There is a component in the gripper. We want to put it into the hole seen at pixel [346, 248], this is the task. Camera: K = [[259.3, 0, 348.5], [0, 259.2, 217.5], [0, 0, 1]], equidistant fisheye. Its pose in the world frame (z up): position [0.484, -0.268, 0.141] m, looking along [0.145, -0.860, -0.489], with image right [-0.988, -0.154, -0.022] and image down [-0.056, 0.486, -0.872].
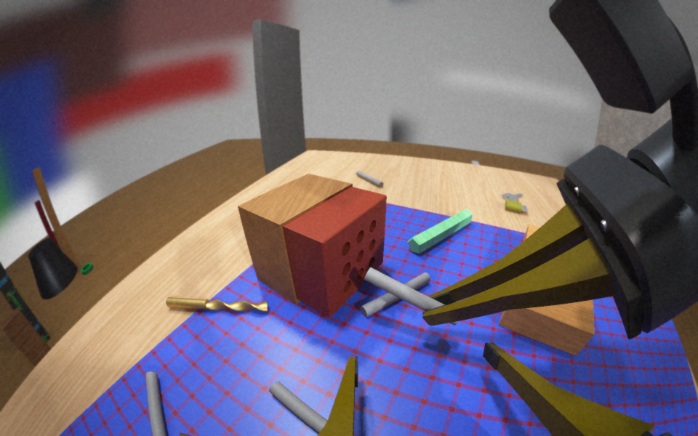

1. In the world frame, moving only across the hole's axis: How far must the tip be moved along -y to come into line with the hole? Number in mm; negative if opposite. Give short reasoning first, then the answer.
Move toward the bottom of the picture ≈ -8.6 mm, along [0.31, 0.62, -0.72]
Move to the far side ≈ -8.8 mm, along [-0.32, -0.64, -0.70]
y: -8.6 × 0.62 + -8.8 × -0.64 = 0.3 mm
=> -0.3

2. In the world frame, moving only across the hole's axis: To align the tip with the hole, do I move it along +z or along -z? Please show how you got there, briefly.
Move toward the bottom of the picture ≈ -8.6 mm, along [0.31, 0.62, -0.72]
Move to the far side ≈ -8.8 mm, along [-0.32, -0.64, -0.70]
z: -8.6 × -0.72 + -8.8 × -0.7 = 12.4 mm
=> +z

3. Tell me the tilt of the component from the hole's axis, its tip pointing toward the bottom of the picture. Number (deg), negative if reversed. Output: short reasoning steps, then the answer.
Tip at (367, 273)
30 mm back along its center line: (412, 296)
If it were straight, that would be at (413, 292)
The difference has a component of 5.0 px toward the bottom of the picture
At about 1.77 px/mm, that's 5.0 / 1.77 = 2.8 mm
Its tail end leans asin(2.8 / 30) = 5° that way, so its tip points toward the top of the picture
=> -5

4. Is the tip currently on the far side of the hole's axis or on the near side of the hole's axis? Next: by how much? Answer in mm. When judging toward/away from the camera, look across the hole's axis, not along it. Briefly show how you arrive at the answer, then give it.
Tip at (367, 273), hole at (346, 248)
Gap along the axis ≈ 15.1 mm
Pushed straight in, it lands at (346, 264)
Its miss has a component of 6.9 px to the far side
Scale that way ≈ 0.79 px/mm
Offset = 6.9 / 0.79 = 8.7 mm
=> Far side, 8.7 mm

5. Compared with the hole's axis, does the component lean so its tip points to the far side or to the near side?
Near side

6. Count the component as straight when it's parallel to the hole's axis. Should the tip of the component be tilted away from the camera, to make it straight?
Yes

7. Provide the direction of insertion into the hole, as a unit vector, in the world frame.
[0.90, -0.44, 0.00]

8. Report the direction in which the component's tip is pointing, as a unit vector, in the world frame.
[0.91, -0.34, 0.23]

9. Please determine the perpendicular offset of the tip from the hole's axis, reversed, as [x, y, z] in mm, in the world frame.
[0.1, 0.3, 12.3]

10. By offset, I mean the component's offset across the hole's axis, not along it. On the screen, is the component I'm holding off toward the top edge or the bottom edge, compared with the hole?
bottom

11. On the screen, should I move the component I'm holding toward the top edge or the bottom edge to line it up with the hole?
top
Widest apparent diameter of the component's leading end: 14 px
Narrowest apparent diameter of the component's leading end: 2 px
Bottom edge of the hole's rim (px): (343, 255)
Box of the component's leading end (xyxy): [364, 267, 371, 279]
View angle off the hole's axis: 61 deg
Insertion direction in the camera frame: [-0.82, -0.27, 0.51]
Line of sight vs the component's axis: 81 deg
